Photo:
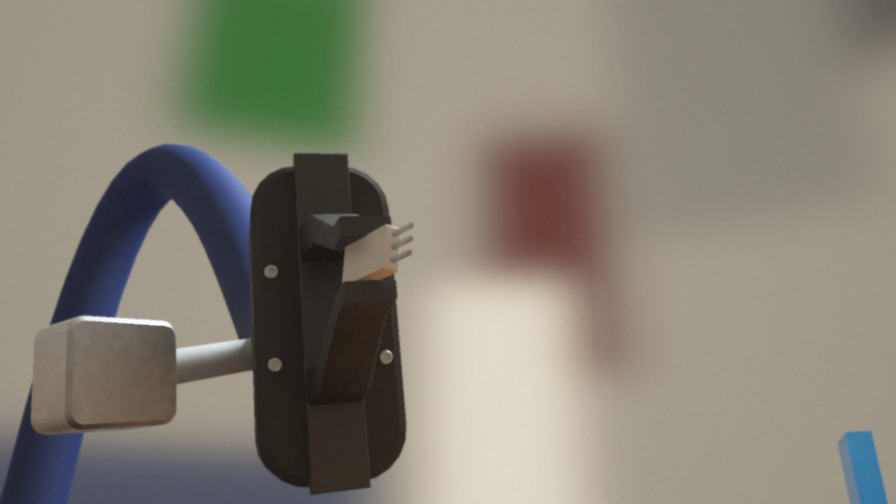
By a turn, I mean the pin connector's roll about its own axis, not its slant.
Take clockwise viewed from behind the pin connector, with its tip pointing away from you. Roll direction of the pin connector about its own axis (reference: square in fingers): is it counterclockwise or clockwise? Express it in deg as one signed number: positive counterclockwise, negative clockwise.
+10
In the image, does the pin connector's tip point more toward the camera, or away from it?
Toward
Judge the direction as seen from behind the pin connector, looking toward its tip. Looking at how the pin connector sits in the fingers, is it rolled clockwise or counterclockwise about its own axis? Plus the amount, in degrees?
Counterclockwise, 10 degrees
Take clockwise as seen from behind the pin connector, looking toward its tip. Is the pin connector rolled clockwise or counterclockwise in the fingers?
Counterclockwise
